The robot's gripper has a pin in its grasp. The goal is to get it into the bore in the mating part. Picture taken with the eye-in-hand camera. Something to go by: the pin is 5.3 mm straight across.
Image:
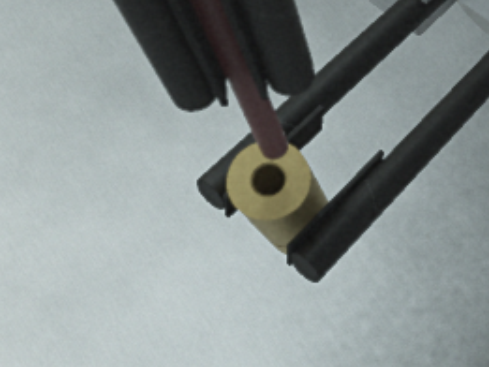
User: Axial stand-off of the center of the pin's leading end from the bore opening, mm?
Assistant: 9.8 mm
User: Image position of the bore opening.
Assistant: [268, 179]
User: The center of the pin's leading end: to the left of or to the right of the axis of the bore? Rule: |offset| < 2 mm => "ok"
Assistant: right
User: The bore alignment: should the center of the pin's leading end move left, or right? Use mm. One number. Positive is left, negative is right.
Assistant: 2.8
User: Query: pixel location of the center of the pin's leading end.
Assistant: [274, 147]
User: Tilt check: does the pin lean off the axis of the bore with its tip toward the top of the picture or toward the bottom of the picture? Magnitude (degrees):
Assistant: 10° down
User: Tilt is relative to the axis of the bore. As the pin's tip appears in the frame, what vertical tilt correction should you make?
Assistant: Tip tilted up
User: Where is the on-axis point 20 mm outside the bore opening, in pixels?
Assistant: [246, 148]
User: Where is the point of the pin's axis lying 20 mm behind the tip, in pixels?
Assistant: [250, 91]
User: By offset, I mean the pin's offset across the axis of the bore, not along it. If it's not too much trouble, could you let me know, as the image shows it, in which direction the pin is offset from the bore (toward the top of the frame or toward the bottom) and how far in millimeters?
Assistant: Toward the top of the frame, 3.6 mm
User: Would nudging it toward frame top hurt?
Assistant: Yes
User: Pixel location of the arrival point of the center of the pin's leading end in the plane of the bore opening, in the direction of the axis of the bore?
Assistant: [284, 162]
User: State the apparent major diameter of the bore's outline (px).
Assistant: 33
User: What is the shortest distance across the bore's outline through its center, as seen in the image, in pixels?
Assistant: 30
